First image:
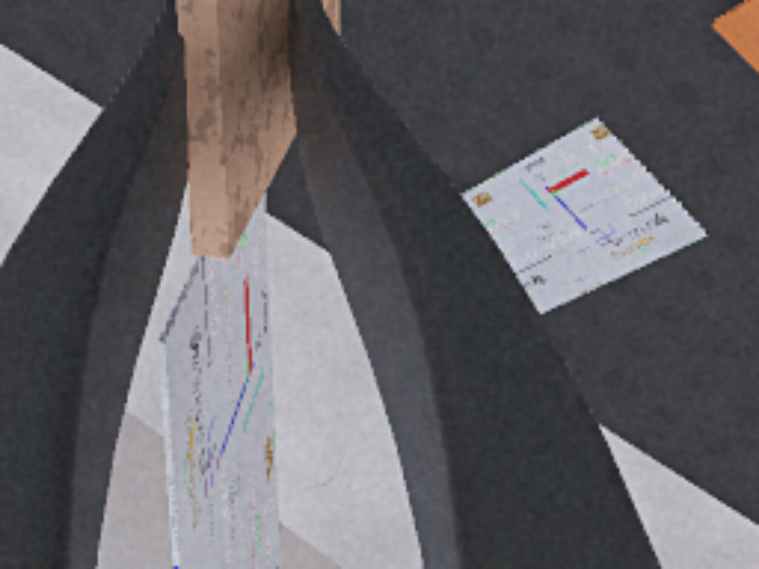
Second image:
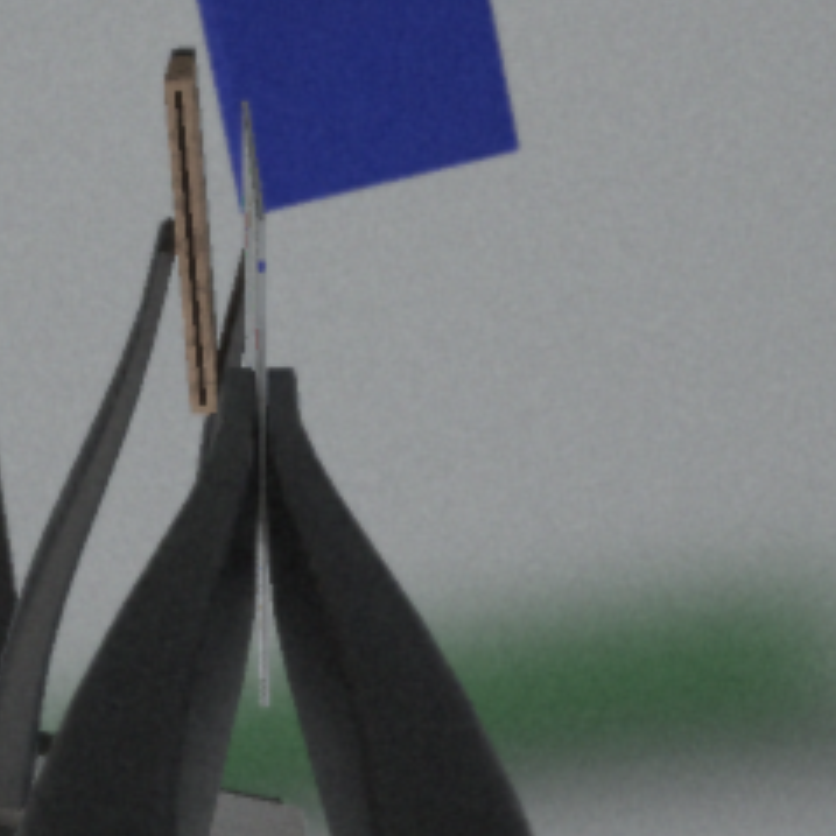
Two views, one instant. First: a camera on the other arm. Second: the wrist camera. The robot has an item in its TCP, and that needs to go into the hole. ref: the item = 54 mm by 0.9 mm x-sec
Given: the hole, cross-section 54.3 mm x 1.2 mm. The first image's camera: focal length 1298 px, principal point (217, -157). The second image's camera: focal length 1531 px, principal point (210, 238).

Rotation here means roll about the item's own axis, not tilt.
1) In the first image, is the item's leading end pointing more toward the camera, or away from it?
toward
